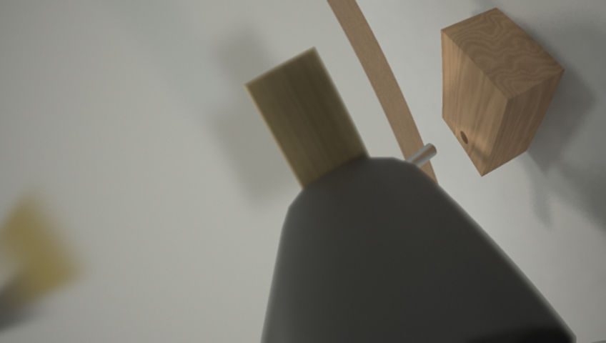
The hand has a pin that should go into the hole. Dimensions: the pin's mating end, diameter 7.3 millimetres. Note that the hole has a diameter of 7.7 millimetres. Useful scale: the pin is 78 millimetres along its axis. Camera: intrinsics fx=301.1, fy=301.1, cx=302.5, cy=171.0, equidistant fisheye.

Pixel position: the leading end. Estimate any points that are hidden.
[432, 148]

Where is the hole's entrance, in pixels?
[464, 137]

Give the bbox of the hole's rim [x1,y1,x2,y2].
[460, 130, 468, 144]

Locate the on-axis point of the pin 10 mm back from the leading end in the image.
[419, 158]

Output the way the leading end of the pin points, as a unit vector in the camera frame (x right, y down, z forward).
[0.84, -0.52, 0.16]

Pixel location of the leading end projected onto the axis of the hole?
[434, 152]

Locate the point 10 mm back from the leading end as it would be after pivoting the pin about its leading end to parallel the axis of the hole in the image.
[416, 156]

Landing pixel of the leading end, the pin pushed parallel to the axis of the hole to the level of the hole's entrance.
[462, 133]

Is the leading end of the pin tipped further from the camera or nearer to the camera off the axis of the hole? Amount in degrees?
19° further

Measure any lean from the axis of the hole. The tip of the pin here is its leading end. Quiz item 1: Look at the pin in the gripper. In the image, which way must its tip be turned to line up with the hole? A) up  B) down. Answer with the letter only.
B
